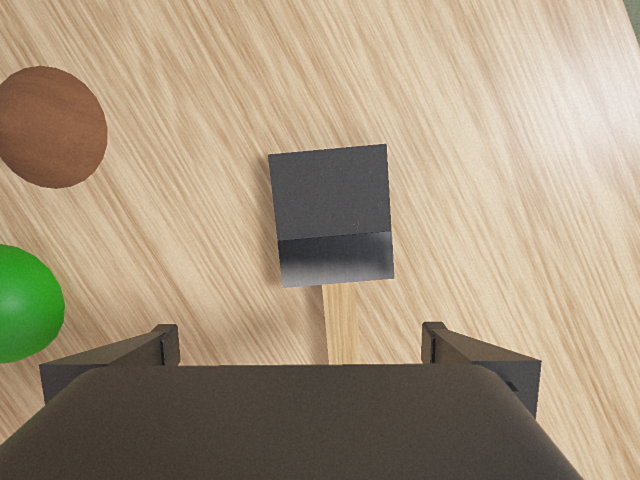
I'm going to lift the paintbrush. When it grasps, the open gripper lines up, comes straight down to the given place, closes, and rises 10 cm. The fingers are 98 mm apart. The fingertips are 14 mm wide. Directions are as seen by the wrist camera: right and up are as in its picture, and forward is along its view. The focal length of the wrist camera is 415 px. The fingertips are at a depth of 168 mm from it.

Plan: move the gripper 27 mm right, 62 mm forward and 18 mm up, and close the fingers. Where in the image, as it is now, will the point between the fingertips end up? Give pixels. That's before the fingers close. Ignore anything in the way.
(354, 282)

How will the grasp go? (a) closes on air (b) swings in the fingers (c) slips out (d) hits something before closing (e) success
e

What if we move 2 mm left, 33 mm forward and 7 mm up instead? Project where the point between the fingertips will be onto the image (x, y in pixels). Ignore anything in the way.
(298, 310)

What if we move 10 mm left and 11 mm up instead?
(275, 315)

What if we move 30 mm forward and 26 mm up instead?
(303, 273)

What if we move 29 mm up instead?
(300, 272)

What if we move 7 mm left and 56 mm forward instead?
(293, 316)

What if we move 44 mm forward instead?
(304, 321)

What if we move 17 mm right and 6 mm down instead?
(342, 357)
